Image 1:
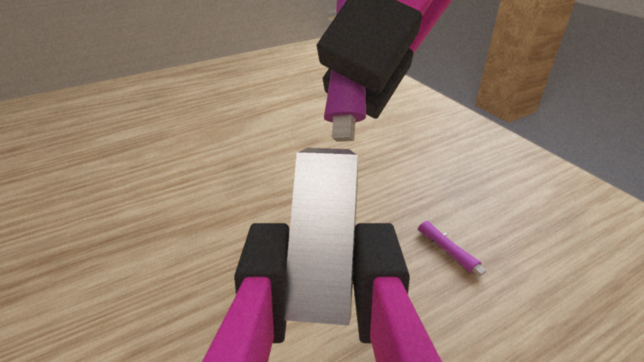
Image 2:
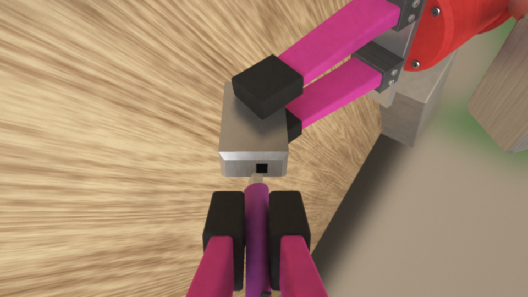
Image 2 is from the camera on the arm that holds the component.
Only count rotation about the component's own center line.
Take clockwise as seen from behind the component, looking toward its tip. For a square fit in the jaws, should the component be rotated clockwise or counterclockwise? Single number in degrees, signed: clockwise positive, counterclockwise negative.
-18
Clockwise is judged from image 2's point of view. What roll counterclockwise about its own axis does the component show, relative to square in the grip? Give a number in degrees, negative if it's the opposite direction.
-18
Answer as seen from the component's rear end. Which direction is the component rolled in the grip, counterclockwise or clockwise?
clockwise
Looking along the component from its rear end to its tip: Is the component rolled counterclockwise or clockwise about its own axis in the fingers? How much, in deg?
clockwise, 18°
